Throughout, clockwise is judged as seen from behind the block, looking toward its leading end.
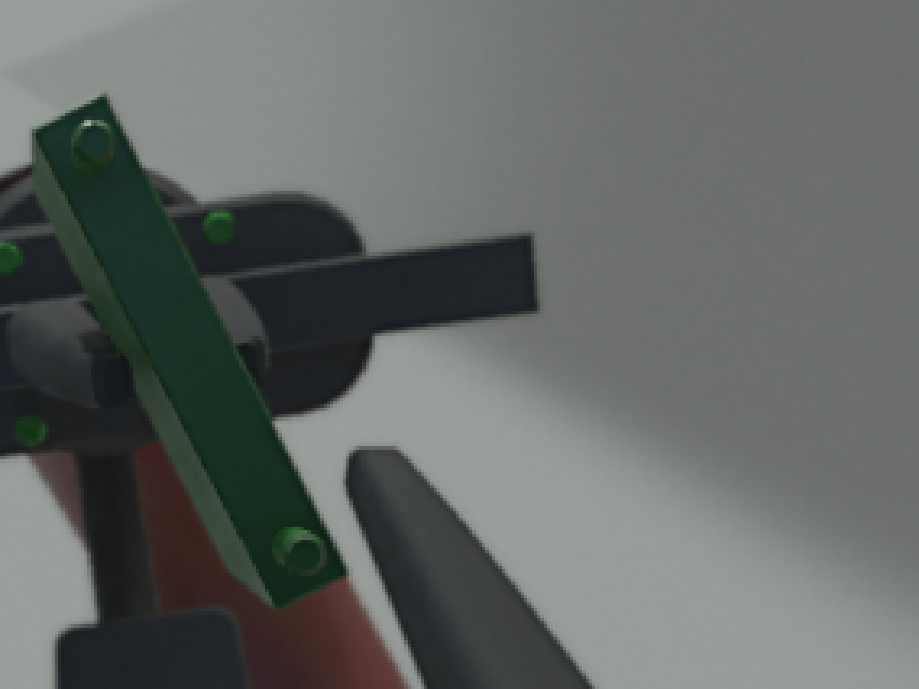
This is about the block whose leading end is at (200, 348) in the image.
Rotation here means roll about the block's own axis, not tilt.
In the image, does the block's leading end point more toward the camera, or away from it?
Toward
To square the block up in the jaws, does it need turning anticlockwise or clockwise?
Anticlockwise
